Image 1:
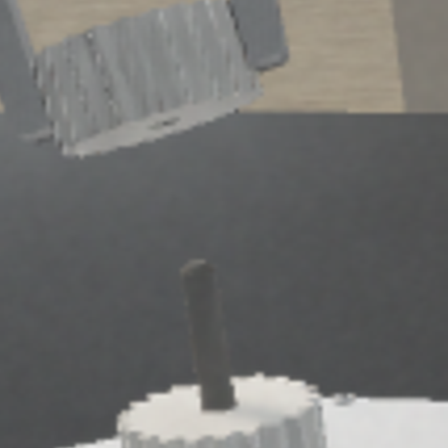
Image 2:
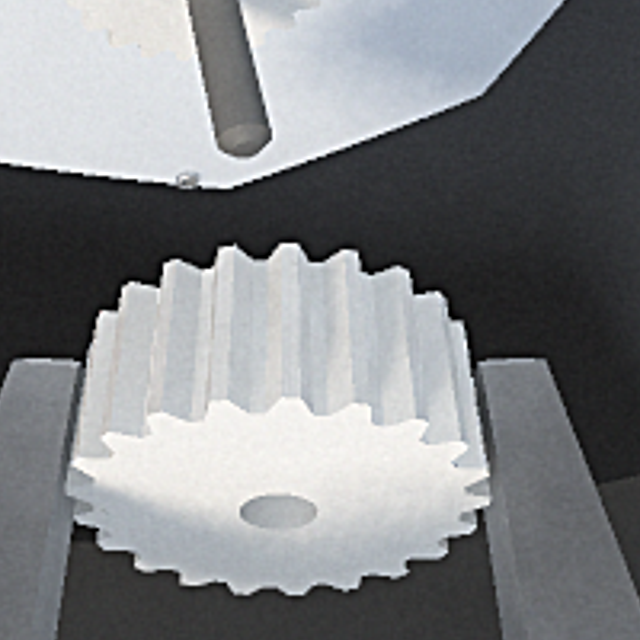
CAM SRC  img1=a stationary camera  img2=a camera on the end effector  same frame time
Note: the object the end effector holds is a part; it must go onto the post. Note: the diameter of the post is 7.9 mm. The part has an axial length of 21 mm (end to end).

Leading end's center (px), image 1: [163, 124]
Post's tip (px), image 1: [196, 262]
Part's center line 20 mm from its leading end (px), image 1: [133, 37]
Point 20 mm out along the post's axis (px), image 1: [183, 175]
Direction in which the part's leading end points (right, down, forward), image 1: [0.31, 0.95, 0.07]
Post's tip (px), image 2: [247, 150]
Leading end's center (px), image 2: [278, 367]
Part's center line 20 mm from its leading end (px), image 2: [278, 504]
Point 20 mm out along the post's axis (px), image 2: [277, 276]
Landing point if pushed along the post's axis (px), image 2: [229, 157]
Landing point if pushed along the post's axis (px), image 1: [185, 265]
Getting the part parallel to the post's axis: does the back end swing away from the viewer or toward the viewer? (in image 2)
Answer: Away
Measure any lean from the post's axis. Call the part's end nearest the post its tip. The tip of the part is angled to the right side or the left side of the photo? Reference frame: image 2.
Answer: It is angled to the right side.
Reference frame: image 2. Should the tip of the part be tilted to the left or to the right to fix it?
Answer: The tip should be tilted to the left.
